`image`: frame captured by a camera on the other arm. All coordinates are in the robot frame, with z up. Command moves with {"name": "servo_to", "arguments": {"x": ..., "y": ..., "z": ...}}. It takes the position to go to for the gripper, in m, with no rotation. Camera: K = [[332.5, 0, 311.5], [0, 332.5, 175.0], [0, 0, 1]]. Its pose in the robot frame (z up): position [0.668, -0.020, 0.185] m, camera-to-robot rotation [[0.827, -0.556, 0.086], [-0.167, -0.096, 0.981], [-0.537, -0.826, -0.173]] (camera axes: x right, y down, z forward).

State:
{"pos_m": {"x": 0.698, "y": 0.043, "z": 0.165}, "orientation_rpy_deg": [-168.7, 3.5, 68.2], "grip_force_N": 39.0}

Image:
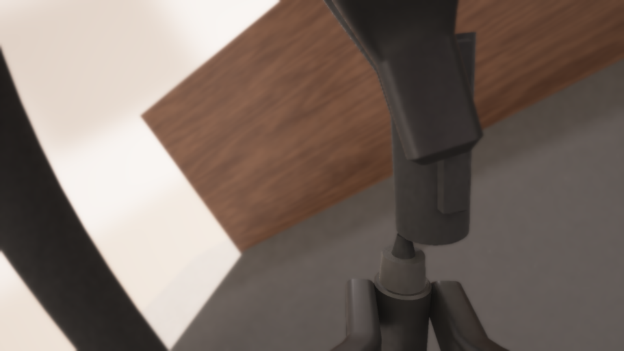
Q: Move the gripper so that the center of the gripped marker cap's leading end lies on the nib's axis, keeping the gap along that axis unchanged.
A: {"name": "servo_to", "arguments": {"x": 0.693, "y": 0.045, "z": 0.168}}
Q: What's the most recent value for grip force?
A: 39.0 N
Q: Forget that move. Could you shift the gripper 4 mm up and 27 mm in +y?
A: {"name": "servo_to", "arguments": {"x": 0.698, "y": 0.070, "z": 0.169}}
